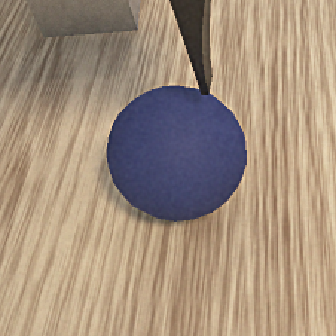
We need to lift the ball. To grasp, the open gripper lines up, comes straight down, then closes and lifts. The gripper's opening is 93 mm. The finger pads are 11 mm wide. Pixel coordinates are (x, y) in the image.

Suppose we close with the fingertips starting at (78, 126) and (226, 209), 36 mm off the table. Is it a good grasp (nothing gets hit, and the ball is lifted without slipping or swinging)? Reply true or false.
true
